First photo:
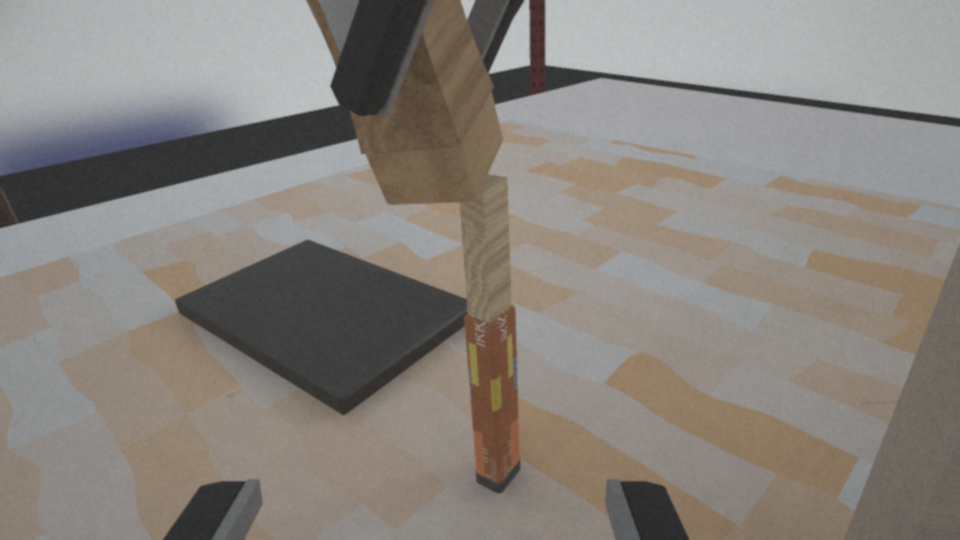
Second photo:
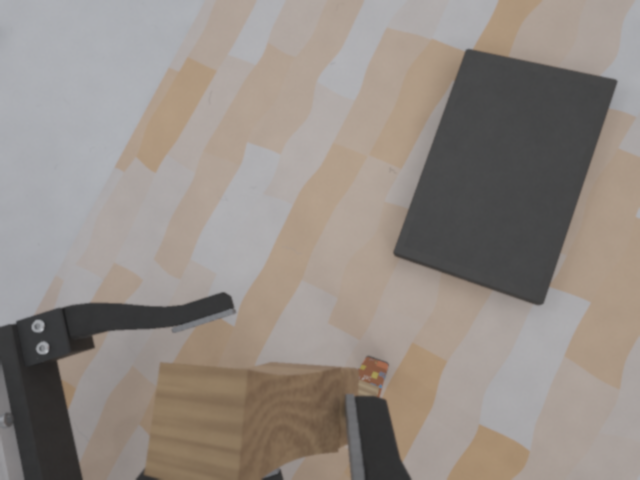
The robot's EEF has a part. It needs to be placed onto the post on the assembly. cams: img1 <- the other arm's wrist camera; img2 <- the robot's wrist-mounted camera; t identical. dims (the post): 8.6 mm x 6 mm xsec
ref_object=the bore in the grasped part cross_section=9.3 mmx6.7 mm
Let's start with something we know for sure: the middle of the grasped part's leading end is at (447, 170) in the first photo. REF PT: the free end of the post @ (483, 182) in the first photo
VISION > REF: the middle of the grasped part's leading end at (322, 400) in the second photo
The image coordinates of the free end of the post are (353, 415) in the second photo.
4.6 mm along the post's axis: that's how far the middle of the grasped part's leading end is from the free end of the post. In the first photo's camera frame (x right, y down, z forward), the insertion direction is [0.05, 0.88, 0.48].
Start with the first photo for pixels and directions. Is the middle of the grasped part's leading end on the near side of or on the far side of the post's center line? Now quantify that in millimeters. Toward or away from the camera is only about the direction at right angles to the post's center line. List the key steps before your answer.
The first photo: leading end at (447, 170), post at (483, 182)
The second photo: leading end at (322, 400), post at (353, 415)
Let g be the gap along the axis, d the offset away from the first photo's camera, and s the offset to the right in the first photo
s ≈ -6.6 mm
In the first photo it looks 2.4 mm out along the axis: 0.94 g + 0.34 d + 0.01 s = 2.4
In the second photo it looks 0.6 mm out along the axis: 0.28 g - 0.69 d + 0.67 s = 0.6
Solving: g = 4.6 mm, d = -5.4 mm
Answer: 5.4 mm to the near side

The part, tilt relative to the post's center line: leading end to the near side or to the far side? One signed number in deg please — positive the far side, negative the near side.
12

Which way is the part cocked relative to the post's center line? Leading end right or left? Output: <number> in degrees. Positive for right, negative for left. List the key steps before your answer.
Leading end at (447, 170)
10 mm back along its center line: (430, 121)
If it were straight, that would be at (442, 115)
The difference has a component of 12.1 px left
At about 5.87 px/mm, that's 12.1 / 5.87 = 2.1 mm
Its back end leans asin(2.1 / 10) = 12° that way, so its leading end points right
Answer: 12

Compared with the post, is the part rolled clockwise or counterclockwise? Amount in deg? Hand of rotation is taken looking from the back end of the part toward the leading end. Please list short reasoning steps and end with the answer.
Across its leading end, its midline runs from (405, 173) to (491, 168)
Matched to the post, that would run from (411, 165) to (486, 176)
So it's rolled about 17° counterclockwise
Answer: 17° counterclockwise

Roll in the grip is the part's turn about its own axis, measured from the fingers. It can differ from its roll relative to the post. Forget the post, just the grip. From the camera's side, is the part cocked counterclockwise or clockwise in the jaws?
clockwise
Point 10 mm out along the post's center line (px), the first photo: (480, 130)
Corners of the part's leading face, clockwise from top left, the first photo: (422, 144), (505, 137), (476, 202), (384, 206)
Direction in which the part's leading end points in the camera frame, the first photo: [0.25, 0.72, 0.65]
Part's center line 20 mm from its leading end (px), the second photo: (280, 408)
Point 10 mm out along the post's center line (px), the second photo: (348, 426)
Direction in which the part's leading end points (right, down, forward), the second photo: [0.46, 0.24, 0.85]
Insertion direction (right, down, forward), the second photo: [0.21, 0.14, 0.97]
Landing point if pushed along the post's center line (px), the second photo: (325, 396)
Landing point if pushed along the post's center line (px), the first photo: (449, 194)
